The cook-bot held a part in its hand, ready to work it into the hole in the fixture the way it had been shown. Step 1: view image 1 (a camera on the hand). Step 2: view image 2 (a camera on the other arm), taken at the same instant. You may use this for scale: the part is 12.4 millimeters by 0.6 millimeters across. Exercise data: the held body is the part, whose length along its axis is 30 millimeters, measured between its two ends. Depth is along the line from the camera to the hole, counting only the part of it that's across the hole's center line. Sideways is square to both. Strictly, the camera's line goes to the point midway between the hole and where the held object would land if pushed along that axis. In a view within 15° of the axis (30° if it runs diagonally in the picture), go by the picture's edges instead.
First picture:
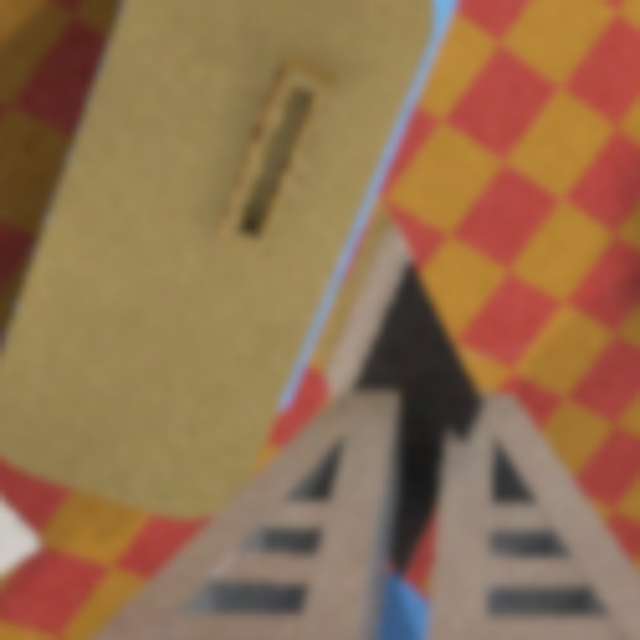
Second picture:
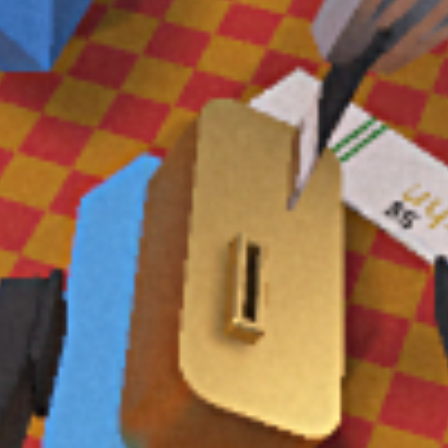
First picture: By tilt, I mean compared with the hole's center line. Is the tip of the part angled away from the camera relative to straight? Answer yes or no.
no

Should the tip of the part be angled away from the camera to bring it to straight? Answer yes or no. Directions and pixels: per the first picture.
yes

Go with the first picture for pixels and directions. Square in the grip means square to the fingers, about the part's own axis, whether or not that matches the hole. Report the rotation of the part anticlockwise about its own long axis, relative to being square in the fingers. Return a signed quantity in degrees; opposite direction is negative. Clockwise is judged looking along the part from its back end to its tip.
-23.8

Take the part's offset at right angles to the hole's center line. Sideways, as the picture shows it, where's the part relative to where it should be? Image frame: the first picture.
Too far right

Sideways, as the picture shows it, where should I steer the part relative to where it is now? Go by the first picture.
Further left

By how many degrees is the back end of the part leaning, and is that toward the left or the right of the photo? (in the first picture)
10.0°, toward the right.

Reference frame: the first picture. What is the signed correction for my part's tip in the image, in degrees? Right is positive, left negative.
10.0°
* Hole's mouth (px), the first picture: (275, 164)
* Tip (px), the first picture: (351, 279)
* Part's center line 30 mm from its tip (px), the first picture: (440, 492)
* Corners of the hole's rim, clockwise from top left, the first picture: (293, 88), (314, 96), (257, 238), (237, 231)
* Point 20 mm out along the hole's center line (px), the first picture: (264, 250)
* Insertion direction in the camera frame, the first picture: [-0.09, -0.36, 0.93]
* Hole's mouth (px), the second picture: (252, 281)
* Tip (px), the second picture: (291, 173)
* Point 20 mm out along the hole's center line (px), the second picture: (327, 196)
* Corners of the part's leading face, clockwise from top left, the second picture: (291, 138), (295, 139), (291, 210), (287, 209)
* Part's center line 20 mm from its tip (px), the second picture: (349, 66)
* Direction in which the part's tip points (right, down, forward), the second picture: [-0.31, 0.64, 0.70]
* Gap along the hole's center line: 22.2 mm
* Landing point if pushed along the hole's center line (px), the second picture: (210, 270)
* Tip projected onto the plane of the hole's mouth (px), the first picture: (351, 181)

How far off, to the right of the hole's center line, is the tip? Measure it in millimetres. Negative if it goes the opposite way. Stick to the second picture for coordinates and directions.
-5.4

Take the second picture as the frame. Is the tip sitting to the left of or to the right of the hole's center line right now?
Left

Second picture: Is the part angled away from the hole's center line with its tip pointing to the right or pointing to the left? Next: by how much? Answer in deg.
Right, 8.3°

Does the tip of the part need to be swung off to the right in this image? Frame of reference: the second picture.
No.
